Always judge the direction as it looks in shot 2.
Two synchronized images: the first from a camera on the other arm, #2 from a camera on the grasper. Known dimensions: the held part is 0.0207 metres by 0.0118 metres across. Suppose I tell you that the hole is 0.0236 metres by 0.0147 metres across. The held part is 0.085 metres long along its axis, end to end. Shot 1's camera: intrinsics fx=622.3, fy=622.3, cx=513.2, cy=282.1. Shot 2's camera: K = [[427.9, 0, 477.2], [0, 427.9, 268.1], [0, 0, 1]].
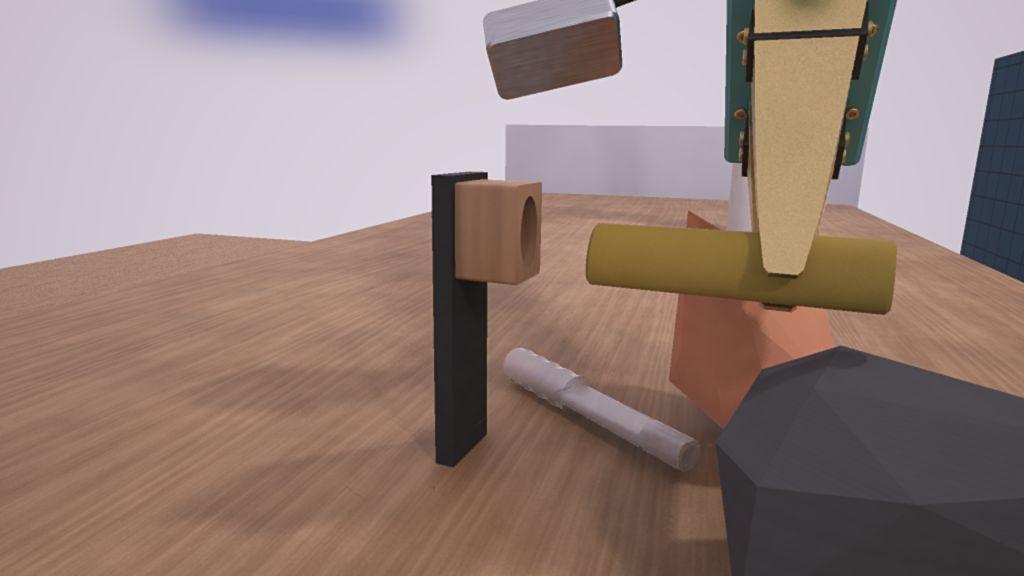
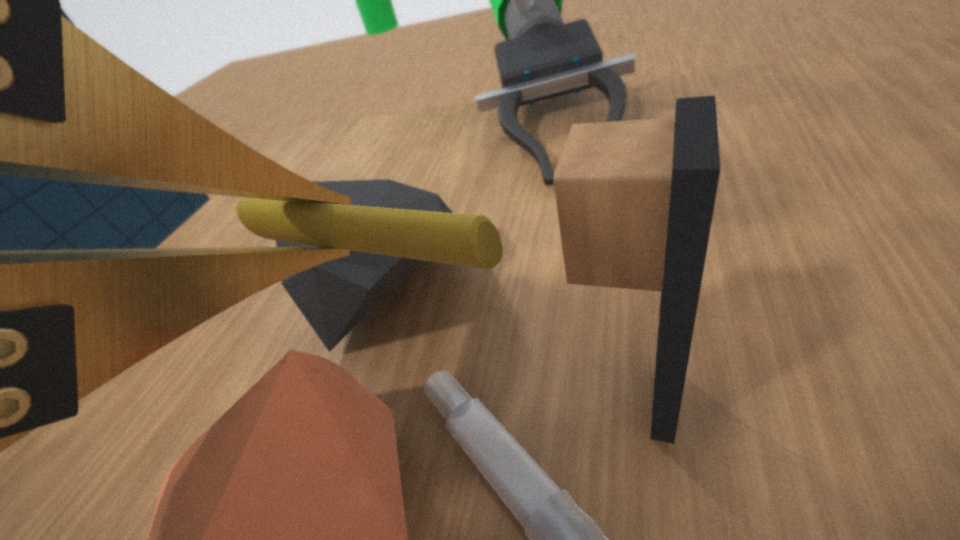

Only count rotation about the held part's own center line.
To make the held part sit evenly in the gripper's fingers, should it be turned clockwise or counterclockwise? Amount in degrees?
Counterclockwise, 25 deg
